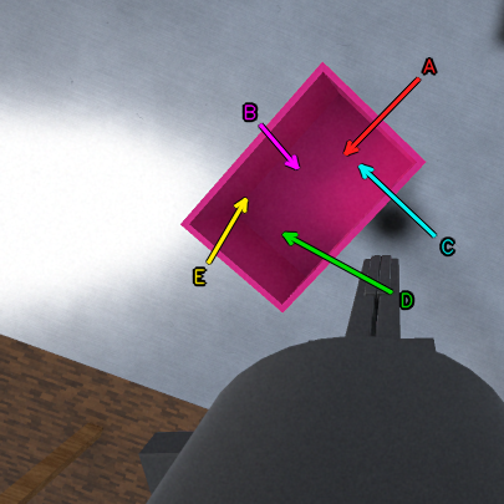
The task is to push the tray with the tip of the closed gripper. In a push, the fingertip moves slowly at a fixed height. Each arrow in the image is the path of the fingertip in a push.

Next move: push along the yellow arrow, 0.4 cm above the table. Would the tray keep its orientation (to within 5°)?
No.
